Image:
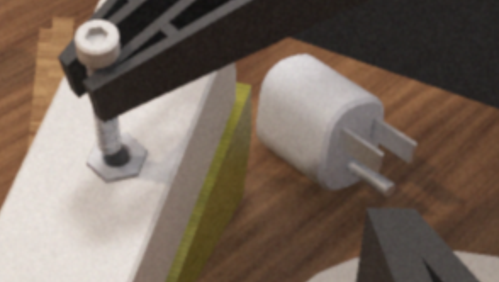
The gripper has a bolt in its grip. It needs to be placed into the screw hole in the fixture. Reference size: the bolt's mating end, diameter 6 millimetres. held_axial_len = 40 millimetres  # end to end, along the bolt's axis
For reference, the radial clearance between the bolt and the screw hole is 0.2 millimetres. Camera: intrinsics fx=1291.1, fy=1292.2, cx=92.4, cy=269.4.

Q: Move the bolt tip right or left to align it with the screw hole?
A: Right
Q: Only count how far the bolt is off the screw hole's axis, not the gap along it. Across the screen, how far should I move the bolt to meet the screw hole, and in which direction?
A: 1.3 mm to the right
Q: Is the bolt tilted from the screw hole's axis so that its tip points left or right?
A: Left
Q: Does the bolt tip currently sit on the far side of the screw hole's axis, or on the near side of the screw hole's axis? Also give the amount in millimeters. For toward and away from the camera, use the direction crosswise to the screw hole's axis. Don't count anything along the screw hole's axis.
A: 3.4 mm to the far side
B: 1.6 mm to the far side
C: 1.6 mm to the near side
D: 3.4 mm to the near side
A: C
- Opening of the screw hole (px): (116, 155)
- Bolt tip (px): (109, 144)
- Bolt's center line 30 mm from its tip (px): (99, 64)
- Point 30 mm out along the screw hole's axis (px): (103, 75)
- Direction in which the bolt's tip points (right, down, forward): [0.08, 0.50, 0.86]
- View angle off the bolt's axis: 36 degrees
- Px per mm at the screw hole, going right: 4.1
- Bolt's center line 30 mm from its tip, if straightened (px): (95, 62)
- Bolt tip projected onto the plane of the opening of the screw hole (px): (112, 161)
